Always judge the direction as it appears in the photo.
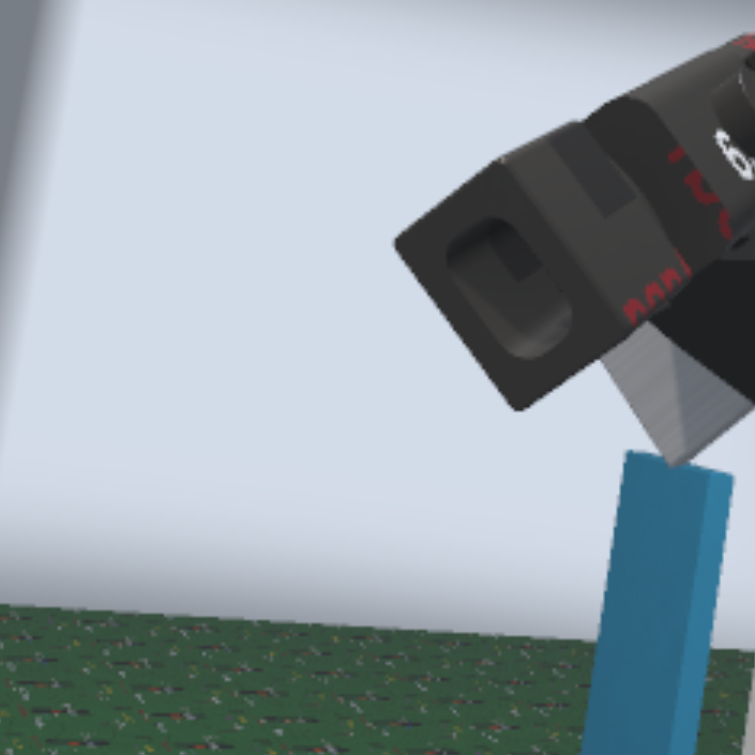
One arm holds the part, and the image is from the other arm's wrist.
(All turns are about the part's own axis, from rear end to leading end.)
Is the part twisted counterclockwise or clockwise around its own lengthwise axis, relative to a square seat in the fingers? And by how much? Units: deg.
clockwise, 5.1 degrees
